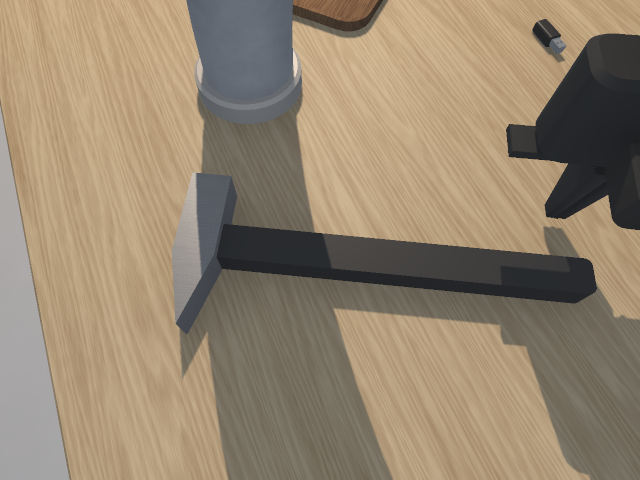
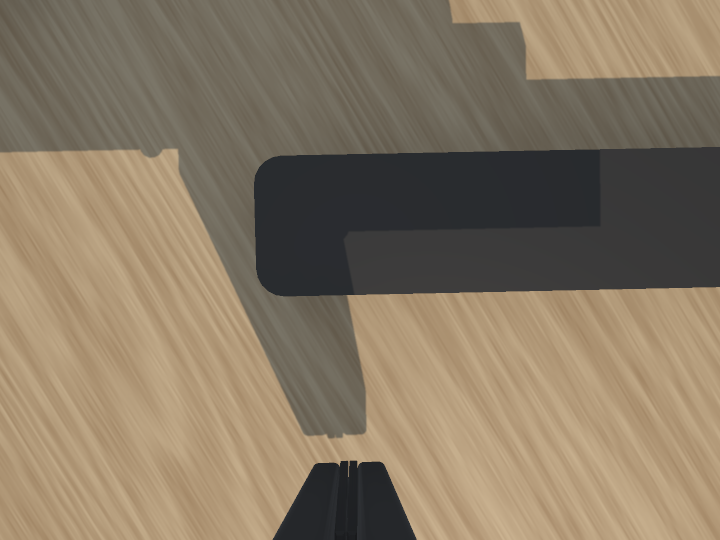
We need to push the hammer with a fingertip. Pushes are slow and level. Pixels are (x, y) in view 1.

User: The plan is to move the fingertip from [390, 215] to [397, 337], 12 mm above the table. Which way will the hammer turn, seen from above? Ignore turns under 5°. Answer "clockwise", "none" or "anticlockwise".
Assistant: clockwise
